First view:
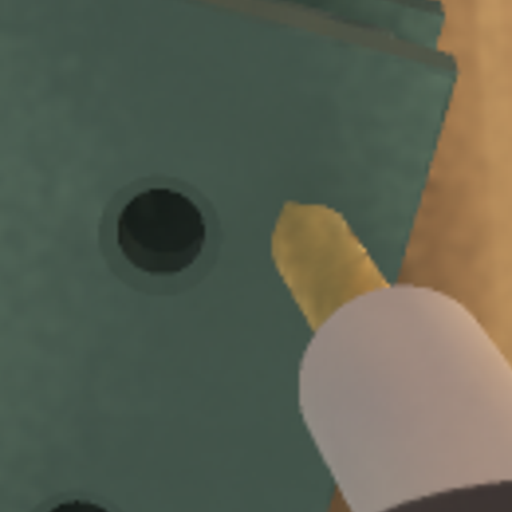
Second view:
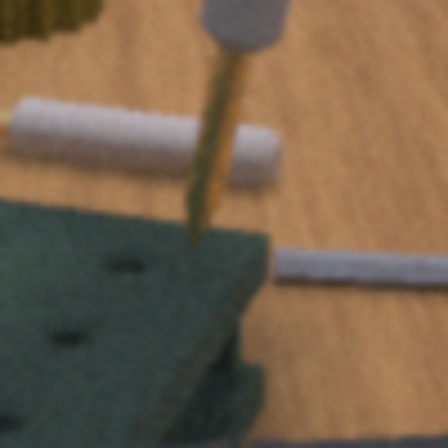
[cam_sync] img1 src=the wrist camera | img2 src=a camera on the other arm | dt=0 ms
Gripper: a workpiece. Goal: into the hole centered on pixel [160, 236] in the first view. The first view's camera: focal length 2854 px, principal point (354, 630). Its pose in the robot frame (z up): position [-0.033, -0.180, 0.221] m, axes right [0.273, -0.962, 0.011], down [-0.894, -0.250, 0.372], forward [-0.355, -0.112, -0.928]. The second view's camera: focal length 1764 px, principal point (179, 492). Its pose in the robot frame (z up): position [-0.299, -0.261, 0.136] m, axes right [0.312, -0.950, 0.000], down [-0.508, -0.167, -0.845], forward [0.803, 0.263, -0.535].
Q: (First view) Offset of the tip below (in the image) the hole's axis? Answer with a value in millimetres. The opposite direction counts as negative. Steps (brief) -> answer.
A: Tip at (288, 208), hole at (160, 236)
Gap along the axis ≈ 1.0 mm
Pushed straight in, it lands at (288, 205)
Its miss has a component of 30.9 px up in the image
Scale that way ≈ 14.39 px/mm
Offset = 30.9 / 14.39 = 2.1 mm
Answer: -2.1
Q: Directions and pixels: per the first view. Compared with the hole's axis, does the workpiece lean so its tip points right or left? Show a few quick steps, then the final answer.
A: Tip at (288, 208)
30 mm back along its center line: (382, 359)
If it were straight, that would be at (283, 330)
The difference has a component of 99.3 px right
At about 17.17 px/mm, that's 99.3 / 17.17 = 5.8 mm
Its back end leans asin(5.8 / 30) = 11° that way, so its tip points left
Answer: left
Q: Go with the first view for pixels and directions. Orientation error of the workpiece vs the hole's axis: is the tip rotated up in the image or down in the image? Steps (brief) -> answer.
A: Tip at (288, 208)
30 mm back along its center line: (382, 359)
If it were straight, that would be at (283, 330)
The difference has a component of 32.5 px down in the image
At about 16.58 px/mm, that's 32.5 / 16.58 = 2.0 mm
Its back end leans asin(2.0 / 30) = 4° that way, so its tip points up in the image
Answer: up
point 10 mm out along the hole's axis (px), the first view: (152, 273)
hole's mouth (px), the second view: (128, 261)
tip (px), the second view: (191, 249)
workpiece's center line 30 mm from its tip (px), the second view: (234, 54)
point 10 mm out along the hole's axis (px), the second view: (127, 195)
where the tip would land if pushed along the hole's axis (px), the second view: (191, 255)
